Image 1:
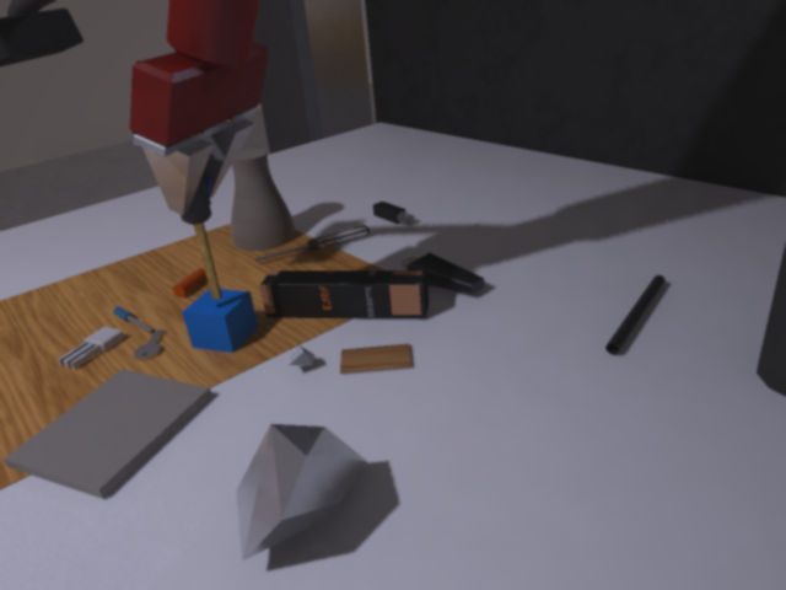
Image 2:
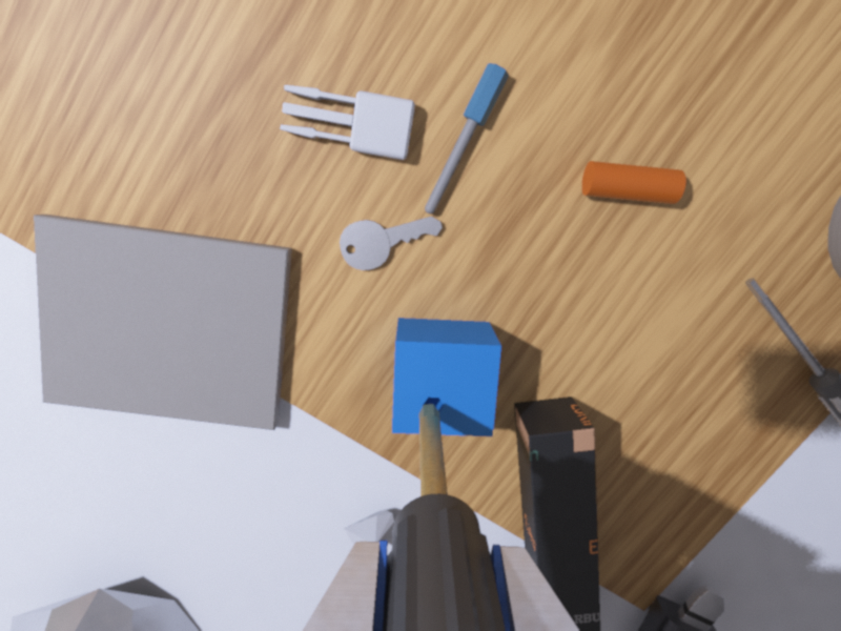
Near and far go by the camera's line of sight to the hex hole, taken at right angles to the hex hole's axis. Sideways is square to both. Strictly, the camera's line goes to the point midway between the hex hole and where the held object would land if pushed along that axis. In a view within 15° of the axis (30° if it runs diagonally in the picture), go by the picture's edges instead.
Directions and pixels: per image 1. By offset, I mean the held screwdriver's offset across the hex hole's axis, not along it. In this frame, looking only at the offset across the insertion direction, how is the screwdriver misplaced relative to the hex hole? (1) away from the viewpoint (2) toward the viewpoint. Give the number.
2
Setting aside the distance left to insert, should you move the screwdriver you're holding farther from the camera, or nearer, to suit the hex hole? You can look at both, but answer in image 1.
Farther
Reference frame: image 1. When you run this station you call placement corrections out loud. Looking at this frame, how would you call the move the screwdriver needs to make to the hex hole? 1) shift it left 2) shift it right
2
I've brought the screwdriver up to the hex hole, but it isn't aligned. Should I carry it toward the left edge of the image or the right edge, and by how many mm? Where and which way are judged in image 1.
The right edge, 1.6 mm
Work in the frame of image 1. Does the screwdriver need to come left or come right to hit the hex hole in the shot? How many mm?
Right, 1.6 mm
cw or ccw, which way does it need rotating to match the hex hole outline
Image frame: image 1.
cw
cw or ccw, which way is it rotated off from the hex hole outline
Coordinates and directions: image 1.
ccw
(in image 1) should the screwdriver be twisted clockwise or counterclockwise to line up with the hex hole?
clockwise
